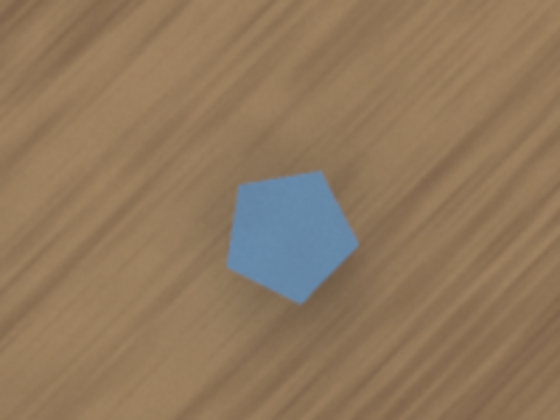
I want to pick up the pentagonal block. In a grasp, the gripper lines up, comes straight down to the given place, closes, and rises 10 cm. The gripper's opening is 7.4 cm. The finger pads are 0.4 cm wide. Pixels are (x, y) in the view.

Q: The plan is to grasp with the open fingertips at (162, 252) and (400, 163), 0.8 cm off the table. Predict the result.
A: It's held firmly, and lifts cleanly.
